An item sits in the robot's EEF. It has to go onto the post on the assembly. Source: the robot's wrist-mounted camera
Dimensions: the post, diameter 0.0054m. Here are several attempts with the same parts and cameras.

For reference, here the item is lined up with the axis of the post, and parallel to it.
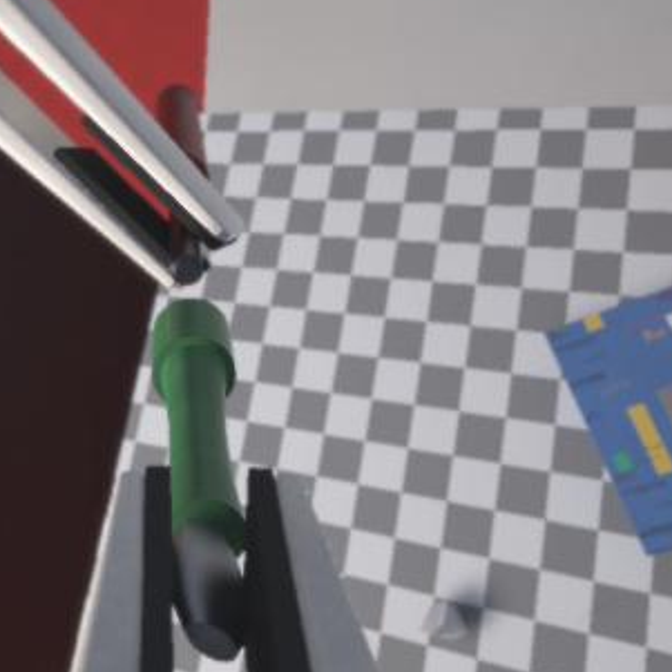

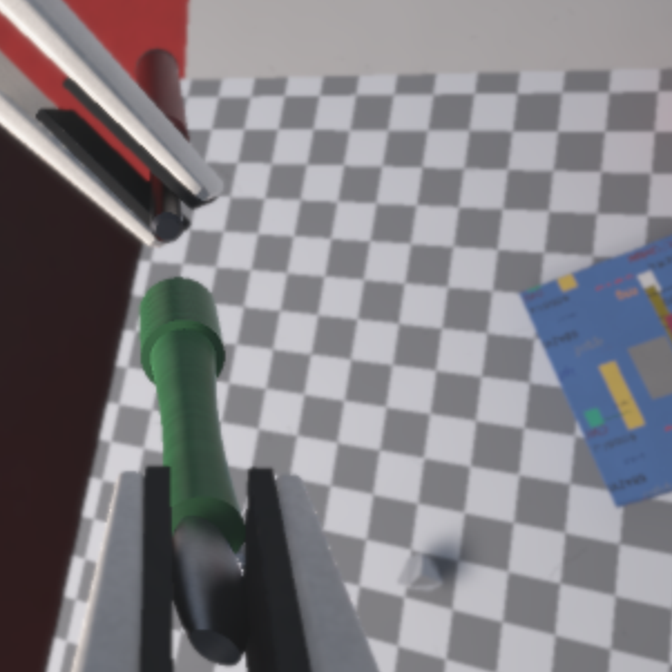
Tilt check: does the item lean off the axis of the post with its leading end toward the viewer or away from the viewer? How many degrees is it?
2 deg toward

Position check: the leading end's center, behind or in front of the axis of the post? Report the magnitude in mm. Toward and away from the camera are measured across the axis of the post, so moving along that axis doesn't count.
1.1 mm behind

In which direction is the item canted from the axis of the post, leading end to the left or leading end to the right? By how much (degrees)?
1 deg left
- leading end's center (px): (177, 311)
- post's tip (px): (167, 229)
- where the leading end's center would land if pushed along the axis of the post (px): (172, 235)

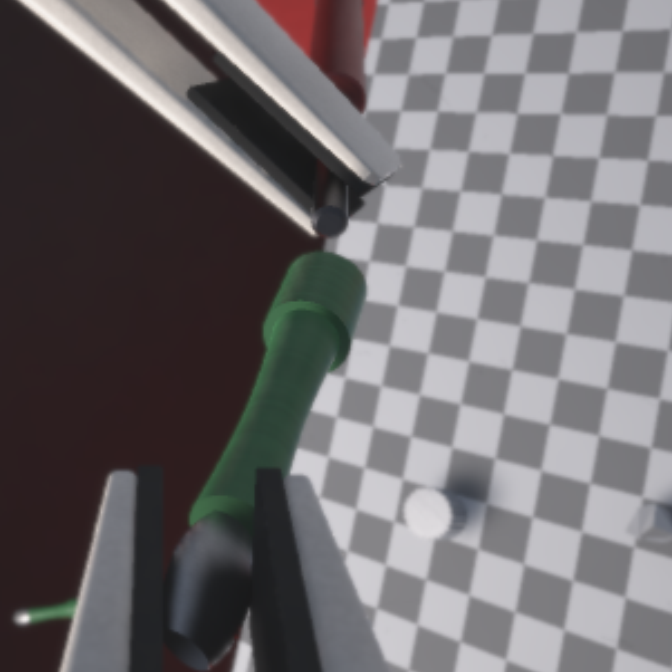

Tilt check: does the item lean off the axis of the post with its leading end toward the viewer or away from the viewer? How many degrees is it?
1 deg toward

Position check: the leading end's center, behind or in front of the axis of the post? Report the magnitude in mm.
0.1 mm in front

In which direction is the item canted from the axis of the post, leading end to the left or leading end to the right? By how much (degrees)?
10 deg right
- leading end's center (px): (326, 285)
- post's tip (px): (329, 224)
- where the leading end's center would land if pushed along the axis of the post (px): (329, 224)

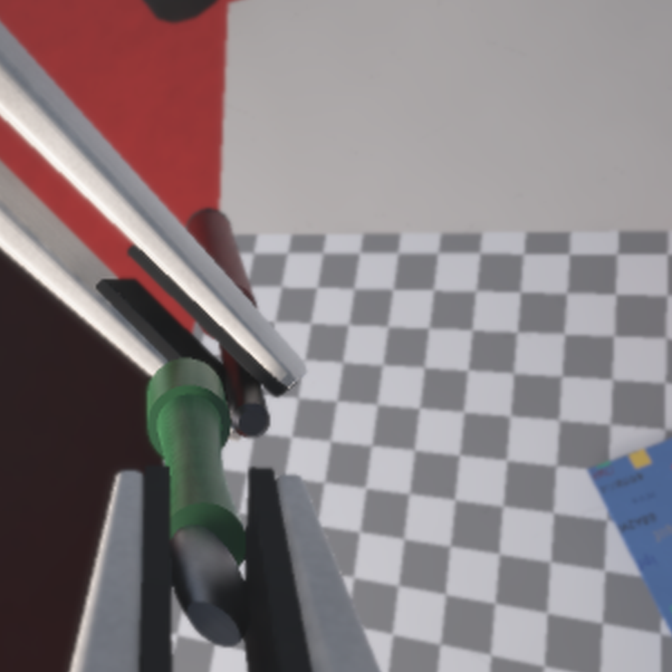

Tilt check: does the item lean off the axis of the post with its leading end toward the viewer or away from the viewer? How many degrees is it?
3 deg away

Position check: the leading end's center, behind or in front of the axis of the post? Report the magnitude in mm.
6.1 mm in front

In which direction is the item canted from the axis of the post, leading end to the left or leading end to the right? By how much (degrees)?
1 deg left
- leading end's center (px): (185, 394)
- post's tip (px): (251, 423)
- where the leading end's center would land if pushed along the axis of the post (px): (185, 390)
